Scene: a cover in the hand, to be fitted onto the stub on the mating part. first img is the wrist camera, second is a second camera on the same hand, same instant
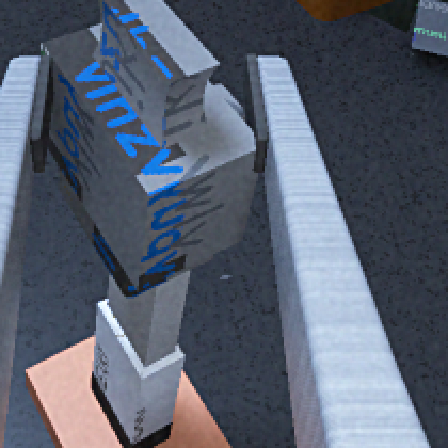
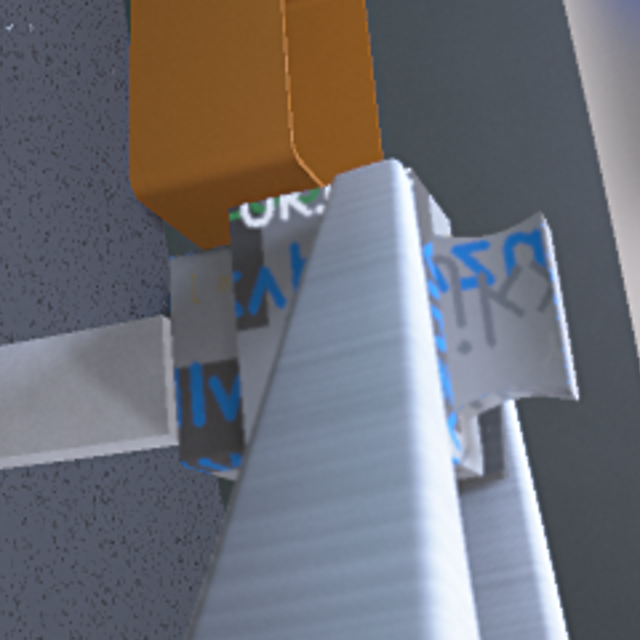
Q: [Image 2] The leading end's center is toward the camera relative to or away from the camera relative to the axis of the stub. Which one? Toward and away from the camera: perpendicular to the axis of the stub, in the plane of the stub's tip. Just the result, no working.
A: Toward
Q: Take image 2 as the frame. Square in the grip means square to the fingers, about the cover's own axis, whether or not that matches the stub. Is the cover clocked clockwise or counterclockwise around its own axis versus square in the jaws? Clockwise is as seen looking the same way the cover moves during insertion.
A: Counterclockwise
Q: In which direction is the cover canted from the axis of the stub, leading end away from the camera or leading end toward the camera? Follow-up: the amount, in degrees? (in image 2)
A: 0 degrees
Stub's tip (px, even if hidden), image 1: (154, 225)
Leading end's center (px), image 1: (133, 220)
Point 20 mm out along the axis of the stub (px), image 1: (162, 162)
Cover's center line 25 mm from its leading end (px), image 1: (142, 136)
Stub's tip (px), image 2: (177, 379)
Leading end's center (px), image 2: (203, 372)
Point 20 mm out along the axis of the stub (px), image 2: (300, 358)
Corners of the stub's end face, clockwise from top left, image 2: (161, 315), (186, 328), (194, 442), (169, 434)
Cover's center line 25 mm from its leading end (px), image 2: (368, 342)
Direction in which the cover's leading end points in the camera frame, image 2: [-0.96, 0.20, 0.18]
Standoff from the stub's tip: 0.007 m
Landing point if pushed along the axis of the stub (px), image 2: (159, 379)
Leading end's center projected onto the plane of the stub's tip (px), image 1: (131, 241)
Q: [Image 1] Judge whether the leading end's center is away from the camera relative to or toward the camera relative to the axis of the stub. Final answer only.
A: Toward
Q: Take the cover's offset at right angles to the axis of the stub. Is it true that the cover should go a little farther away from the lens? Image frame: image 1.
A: Yes
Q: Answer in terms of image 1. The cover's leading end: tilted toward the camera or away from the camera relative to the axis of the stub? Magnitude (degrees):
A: 0 degrees
